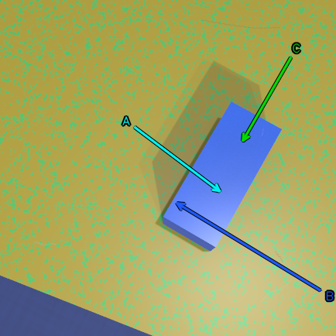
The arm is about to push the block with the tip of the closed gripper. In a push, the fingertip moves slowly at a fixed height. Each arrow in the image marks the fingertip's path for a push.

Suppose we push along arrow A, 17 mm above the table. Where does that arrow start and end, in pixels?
From (135, 127) to (219, 190)

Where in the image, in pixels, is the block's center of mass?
(220, 178)

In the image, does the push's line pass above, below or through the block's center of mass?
Below it

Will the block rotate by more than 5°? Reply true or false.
true
